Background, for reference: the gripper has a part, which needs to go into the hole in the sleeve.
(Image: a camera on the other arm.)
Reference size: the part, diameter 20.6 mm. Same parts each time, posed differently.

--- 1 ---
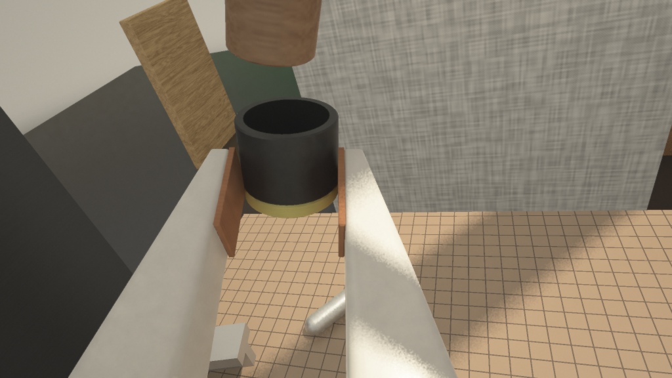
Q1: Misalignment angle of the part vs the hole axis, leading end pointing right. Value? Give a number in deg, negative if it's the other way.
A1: -8

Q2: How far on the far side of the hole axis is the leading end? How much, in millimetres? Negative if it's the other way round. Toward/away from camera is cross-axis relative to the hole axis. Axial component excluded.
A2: -1.0

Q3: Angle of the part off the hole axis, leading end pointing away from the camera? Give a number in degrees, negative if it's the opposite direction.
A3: +6

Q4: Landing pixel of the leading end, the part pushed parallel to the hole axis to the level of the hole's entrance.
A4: [277, 117]

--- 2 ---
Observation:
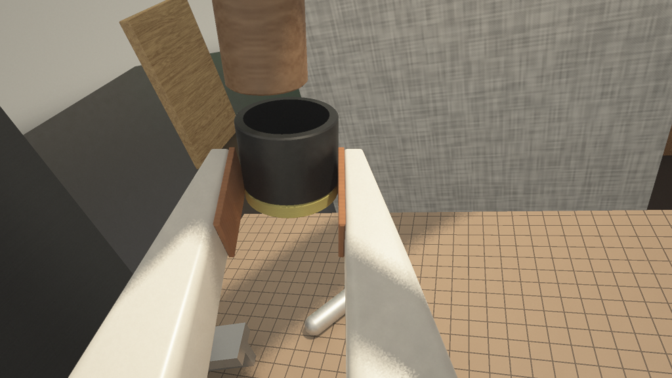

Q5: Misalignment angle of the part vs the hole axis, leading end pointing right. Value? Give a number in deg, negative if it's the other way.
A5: 0

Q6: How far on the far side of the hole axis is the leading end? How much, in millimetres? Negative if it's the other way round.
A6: +2.3

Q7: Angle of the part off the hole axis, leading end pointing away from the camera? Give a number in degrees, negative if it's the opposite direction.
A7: 0

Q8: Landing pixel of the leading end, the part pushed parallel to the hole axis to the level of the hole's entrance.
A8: [270, 112]

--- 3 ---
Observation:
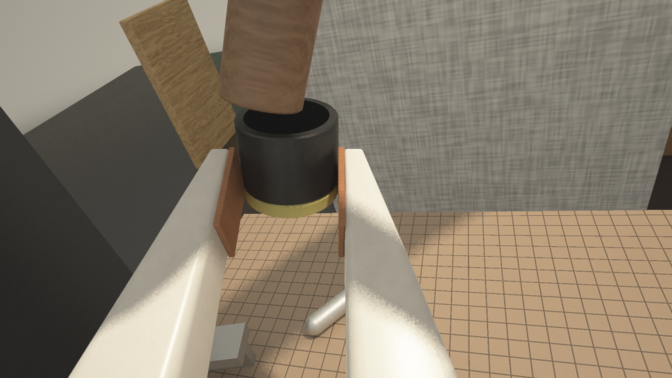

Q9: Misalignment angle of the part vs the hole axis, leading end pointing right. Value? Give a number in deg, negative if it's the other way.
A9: -14

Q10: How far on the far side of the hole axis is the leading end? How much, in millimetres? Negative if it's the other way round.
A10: -2.5

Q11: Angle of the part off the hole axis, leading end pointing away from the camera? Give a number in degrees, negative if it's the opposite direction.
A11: -10

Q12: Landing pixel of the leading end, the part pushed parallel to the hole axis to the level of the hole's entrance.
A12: [263, 120]

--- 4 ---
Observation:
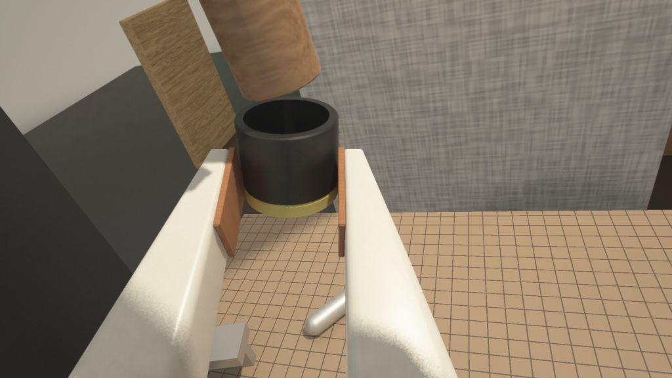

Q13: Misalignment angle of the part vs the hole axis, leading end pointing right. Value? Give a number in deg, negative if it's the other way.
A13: +17

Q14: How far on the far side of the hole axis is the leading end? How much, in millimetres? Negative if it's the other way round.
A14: +0.4

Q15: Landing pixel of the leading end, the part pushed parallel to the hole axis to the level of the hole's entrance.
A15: [284, 114]

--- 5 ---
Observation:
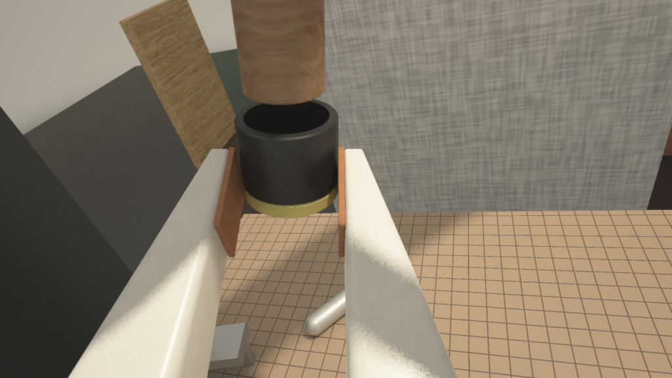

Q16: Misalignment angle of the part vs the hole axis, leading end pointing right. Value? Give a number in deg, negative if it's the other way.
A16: 0

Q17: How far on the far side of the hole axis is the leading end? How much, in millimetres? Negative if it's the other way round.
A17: 0.0

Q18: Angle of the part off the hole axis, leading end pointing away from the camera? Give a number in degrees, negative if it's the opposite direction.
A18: 0

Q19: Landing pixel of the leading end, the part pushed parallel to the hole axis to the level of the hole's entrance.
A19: [286, 115]

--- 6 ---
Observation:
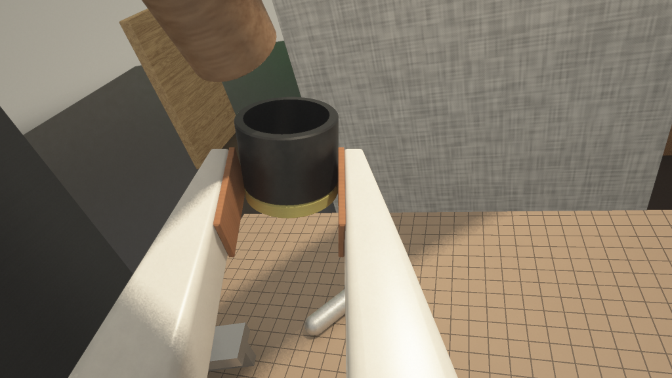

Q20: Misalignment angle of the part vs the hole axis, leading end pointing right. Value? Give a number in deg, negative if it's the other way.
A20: +19

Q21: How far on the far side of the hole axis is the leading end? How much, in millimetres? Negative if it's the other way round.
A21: -1.8

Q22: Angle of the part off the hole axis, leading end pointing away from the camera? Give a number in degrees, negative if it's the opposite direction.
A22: +22

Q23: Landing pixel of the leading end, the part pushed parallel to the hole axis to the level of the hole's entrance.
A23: [245, 121]
